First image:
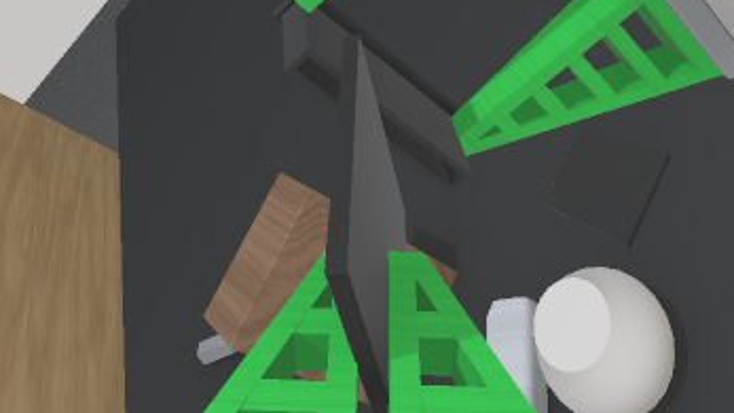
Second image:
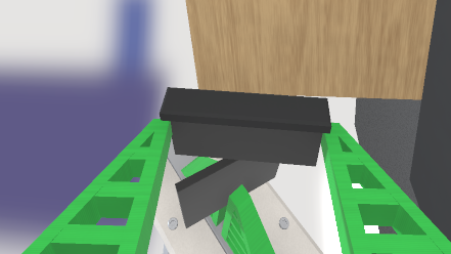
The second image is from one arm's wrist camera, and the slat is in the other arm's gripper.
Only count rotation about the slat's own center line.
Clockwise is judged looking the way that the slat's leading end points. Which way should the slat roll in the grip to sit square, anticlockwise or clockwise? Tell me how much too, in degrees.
12 degrees clockwise
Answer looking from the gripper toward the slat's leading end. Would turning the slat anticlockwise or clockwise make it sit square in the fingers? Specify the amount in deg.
12 degrees clockwise
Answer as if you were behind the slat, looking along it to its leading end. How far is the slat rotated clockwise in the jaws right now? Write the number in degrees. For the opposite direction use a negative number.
-12
